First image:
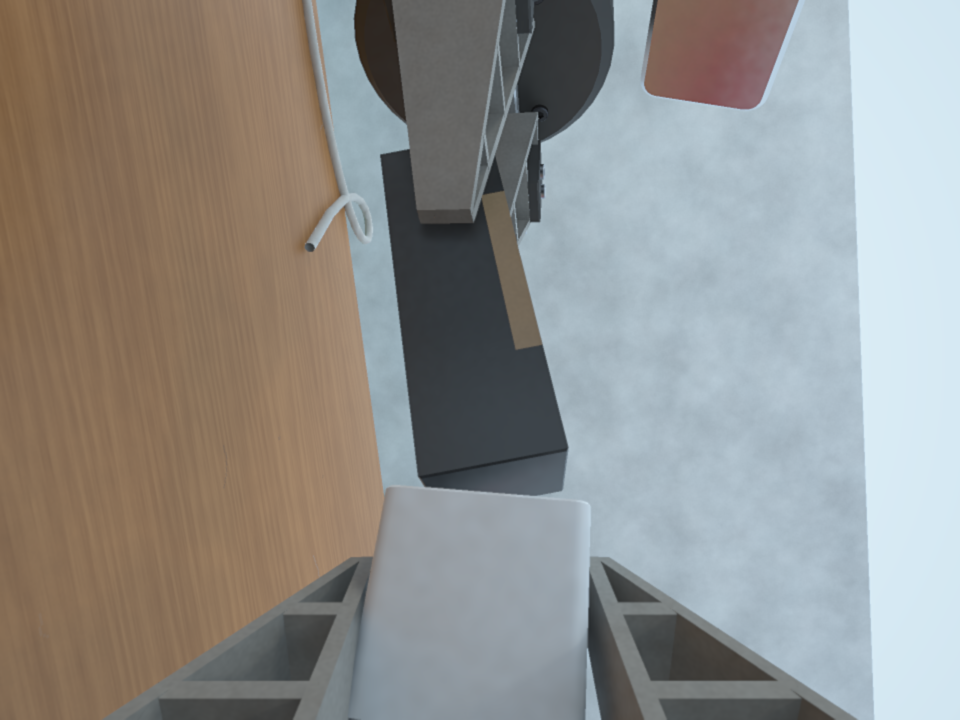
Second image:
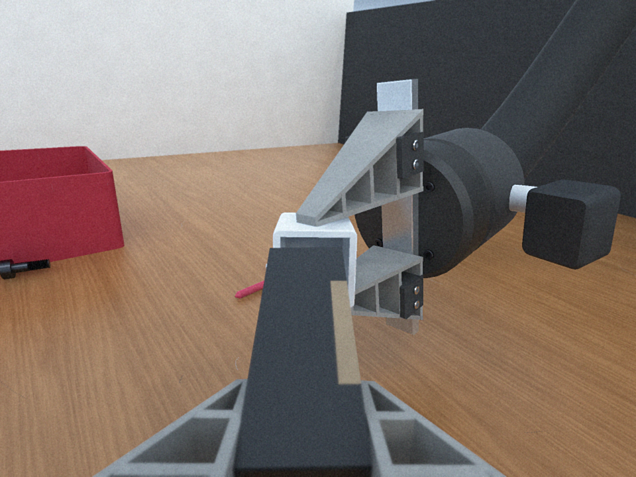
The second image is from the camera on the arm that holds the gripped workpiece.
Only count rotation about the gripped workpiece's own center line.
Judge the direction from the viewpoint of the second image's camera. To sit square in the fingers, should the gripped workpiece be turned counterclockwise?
no

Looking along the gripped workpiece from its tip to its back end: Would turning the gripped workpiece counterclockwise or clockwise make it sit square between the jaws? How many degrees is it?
counterclockwise, 2°

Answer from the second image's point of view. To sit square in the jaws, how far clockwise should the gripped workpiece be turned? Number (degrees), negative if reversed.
2
